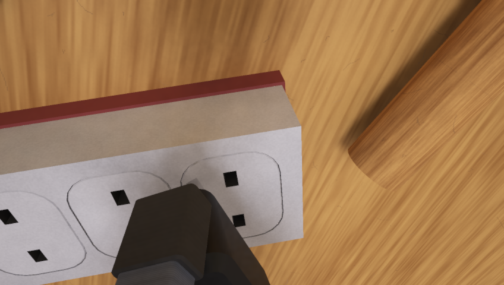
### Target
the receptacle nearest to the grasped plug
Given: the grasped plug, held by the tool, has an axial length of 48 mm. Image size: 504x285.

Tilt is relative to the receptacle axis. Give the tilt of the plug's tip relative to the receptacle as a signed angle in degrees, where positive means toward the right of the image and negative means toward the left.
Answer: -8°
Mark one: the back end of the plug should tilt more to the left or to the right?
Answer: left
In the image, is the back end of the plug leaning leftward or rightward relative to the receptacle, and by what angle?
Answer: Rightward, 8°
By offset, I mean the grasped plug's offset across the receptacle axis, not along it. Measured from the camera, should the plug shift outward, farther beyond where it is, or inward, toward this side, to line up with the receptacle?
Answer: Outward
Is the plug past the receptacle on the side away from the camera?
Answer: No
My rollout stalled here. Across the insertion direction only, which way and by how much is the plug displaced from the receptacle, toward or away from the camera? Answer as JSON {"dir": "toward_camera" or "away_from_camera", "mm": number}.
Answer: {"dir": "toward_camera", "mm": 1.4}
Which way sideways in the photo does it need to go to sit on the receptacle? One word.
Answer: right
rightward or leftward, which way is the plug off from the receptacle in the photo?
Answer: leftward
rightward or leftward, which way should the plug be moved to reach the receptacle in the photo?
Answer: rightward
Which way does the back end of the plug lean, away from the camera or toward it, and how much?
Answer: Toward the camera, 11 degrees.
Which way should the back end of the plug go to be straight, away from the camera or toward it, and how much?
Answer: Away from the camera, 11 degrees.
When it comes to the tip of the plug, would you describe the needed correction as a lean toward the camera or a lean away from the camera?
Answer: Toward
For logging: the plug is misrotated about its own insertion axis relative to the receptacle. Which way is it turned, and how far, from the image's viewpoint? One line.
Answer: counterclockwise 17 degrees
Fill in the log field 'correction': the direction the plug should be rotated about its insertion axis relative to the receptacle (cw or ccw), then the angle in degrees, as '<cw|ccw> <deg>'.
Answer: cw 17
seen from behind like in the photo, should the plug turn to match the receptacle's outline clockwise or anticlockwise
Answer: clockwise
